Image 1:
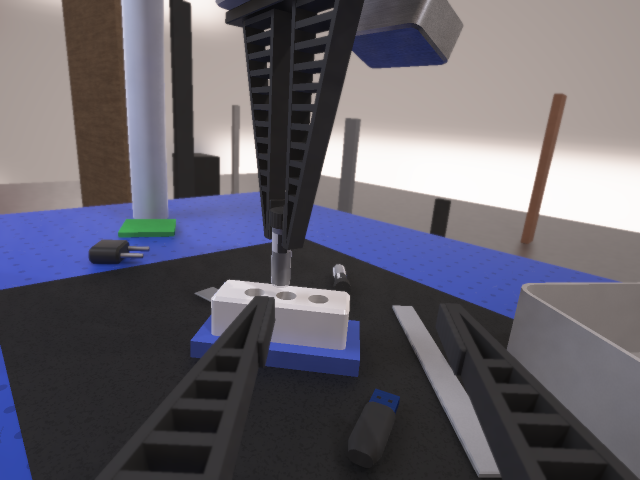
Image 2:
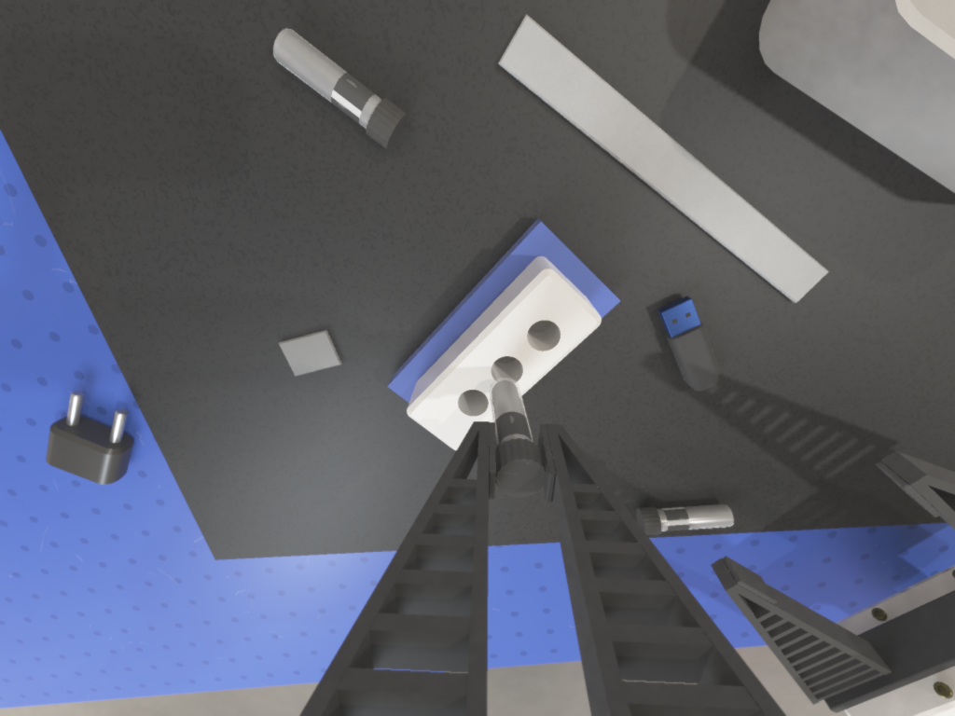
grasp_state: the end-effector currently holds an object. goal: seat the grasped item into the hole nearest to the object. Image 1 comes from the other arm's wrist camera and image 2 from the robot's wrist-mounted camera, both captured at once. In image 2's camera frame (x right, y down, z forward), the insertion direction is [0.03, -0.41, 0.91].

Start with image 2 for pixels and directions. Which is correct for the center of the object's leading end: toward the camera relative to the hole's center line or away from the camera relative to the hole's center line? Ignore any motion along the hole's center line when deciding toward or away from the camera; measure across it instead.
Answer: away

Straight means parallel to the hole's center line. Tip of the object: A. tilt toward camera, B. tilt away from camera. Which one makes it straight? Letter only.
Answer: B

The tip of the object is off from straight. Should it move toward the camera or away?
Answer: away
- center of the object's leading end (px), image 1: (280, 284)
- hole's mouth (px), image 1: (286, 295)
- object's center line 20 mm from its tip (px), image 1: (281, 250)
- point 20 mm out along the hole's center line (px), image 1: (288, 261)
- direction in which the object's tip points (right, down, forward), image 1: [-0.07, 0.93, 0.37]
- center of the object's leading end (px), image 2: (504, 389)
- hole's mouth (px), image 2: (507, 370)
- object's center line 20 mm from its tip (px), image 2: (511, 425)
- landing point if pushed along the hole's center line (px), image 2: (503, 379)
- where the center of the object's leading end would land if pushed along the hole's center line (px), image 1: (280, 296)

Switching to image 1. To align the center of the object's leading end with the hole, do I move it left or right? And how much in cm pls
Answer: 0.35 cm right

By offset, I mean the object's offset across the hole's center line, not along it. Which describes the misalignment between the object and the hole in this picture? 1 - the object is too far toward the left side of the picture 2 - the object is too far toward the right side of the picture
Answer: 1
